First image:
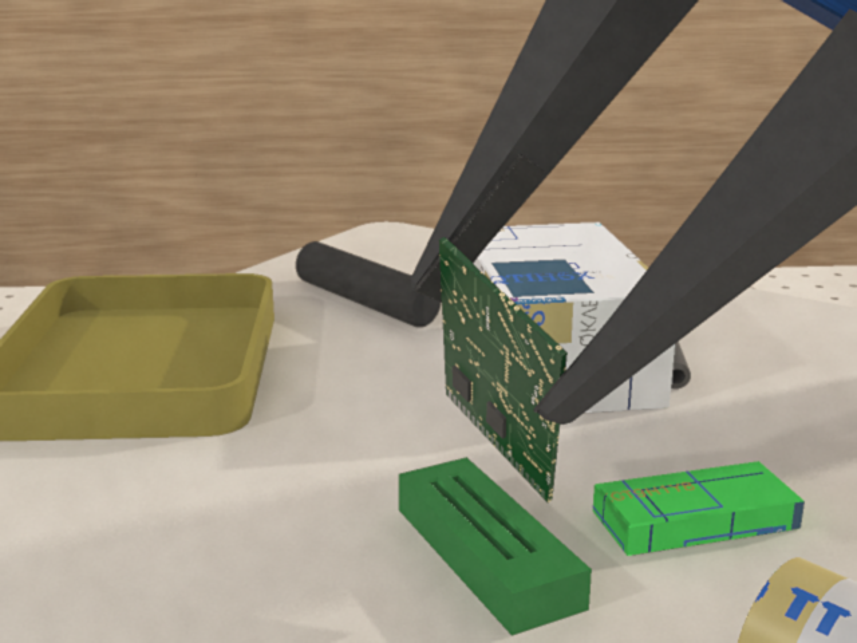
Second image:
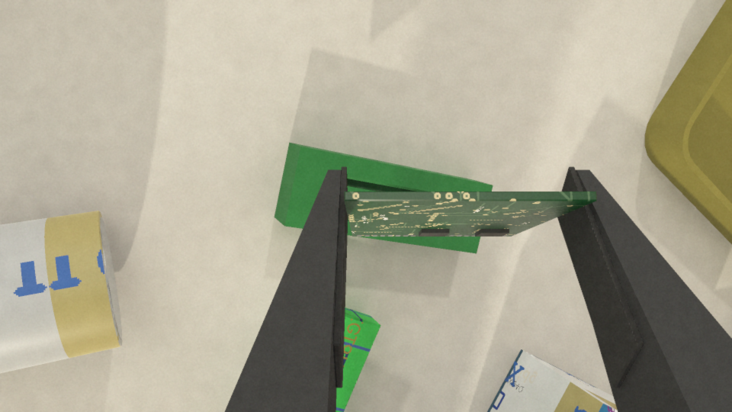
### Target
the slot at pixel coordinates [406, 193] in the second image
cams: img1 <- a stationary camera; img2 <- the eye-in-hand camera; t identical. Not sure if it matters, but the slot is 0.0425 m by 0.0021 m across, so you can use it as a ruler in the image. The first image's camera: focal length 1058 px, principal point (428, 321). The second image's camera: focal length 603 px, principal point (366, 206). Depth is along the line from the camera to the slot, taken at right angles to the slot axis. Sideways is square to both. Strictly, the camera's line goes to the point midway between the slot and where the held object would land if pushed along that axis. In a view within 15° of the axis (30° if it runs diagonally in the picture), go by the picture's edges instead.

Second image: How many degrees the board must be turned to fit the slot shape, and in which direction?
9° clockwise
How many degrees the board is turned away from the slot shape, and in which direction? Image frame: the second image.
9° counterclockwise
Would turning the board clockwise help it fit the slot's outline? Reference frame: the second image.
Yes.
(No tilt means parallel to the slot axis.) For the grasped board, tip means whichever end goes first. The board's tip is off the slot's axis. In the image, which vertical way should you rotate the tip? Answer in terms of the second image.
Up
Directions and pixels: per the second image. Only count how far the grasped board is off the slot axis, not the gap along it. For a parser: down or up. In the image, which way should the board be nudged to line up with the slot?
up
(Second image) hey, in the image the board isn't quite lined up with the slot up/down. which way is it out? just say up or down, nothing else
down
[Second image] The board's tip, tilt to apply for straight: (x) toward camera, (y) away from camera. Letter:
x
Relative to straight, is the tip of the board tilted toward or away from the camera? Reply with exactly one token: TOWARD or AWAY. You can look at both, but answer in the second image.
AWAY
